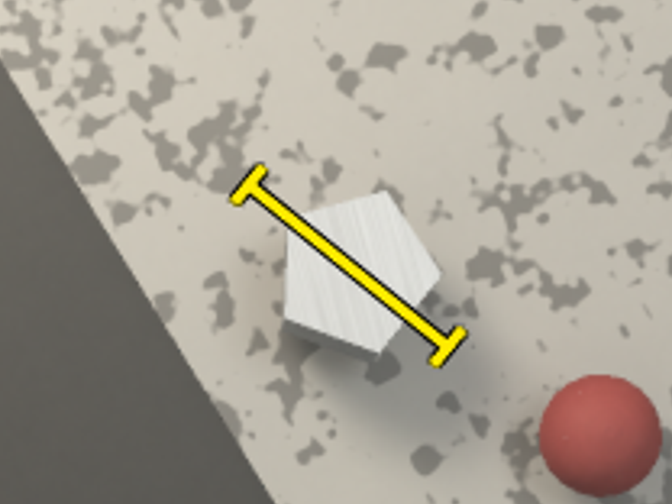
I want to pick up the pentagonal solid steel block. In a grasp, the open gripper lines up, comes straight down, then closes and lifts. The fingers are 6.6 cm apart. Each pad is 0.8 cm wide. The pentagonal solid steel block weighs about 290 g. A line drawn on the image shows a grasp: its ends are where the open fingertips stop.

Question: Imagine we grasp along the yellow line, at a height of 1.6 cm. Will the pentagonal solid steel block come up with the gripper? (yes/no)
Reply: yes
